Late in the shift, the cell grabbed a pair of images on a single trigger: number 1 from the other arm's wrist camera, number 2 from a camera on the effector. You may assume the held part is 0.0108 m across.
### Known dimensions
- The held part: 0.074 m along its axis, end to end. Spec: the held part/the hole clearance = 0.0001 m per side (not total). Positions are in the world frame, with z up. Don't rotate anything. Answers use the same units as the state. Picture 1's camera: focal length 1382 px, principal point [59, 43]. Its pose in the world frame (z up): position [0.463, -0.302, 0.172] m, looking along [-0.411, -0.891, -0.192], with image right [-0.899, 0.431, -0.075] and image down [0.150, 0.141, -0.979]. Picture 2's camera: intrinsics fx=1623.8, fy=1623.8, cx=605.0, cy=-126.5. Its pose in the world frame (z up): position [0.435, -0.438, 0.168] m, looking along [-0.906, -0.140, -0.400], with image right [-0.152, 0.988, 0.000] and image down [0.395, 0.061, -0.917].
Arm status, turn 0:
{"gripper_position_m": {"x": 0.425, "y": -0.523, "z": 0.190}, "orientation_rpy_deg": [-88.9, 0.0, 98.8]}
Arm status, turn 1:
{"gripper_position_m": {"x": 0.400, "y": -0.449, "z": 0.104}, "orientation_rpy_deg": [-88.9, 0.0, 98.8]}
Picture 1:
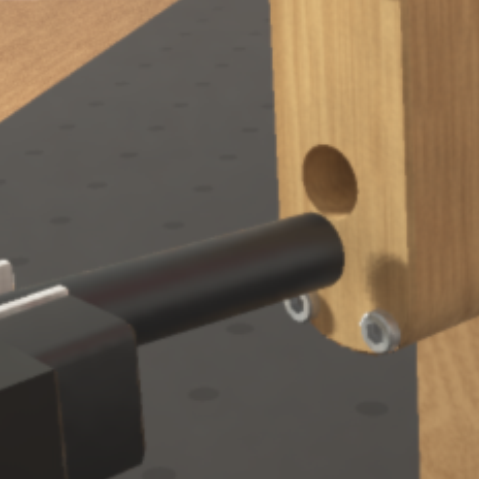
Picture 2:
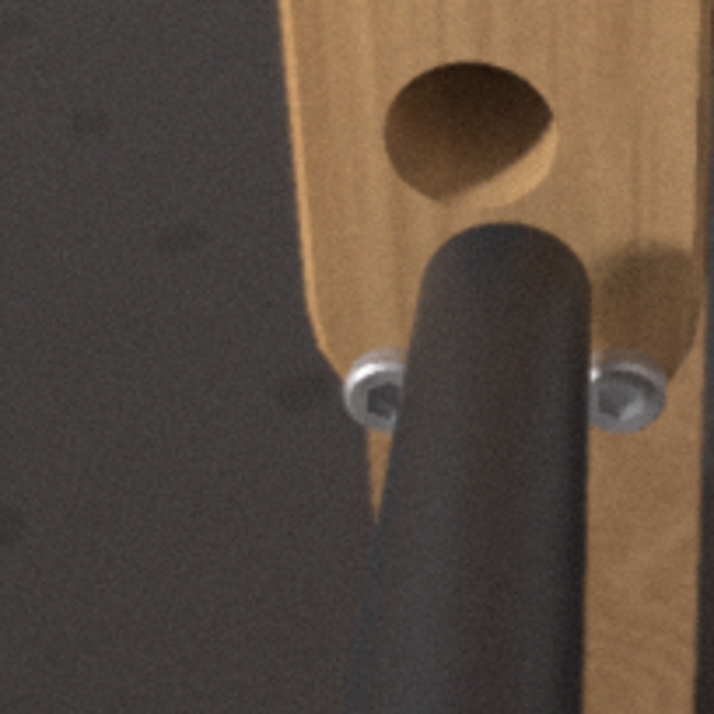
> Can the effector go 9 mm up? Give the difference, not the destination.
{"x": 0.000, "y": 0.000, "z": 0.009}
